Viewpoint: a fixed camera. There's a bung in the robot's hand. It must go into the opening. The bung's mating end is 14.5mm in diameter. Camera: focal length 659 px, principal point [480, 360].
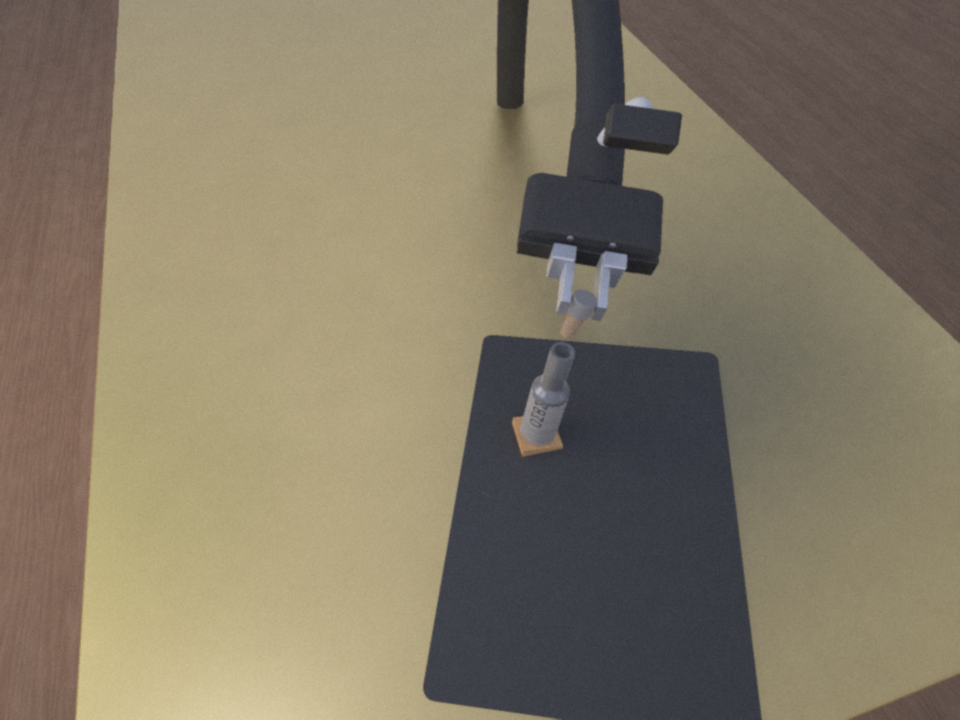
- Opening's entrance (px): [562, 351]
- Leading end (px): [567, 333]
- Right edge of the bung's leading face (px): [574, 336]
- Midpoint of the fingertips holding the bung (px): [581, 311]
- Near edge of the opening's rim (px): [560, 357]
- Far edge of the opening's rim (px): [564, 344]
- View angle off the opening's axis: 44°
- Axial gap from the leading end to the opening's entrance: 2.18 cm
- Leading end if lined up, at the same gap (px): [568, 333]
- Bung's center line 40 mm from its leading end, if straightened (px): [578, 298]
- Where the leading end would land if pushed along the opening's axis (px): [561, 351]

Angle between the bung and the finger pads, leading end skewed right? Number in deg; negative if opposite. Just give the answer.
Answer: -8

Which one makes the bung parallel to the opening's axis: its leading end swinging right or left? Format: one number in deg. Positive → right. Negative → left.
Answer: 8

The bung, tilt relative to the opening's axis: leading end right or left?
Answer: Left
